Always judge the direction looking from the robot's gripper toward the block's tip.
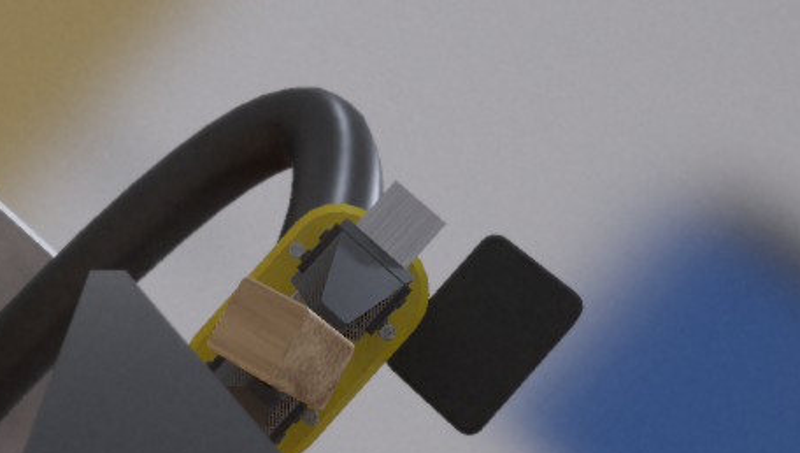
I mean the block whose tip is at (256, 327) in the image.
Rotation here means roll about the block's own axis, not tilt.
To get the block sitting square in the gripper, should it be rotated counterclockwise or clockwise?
Counterclockwise

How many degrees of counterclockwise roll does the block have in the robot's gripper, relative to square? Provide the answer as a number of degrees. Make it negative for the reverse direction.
-15
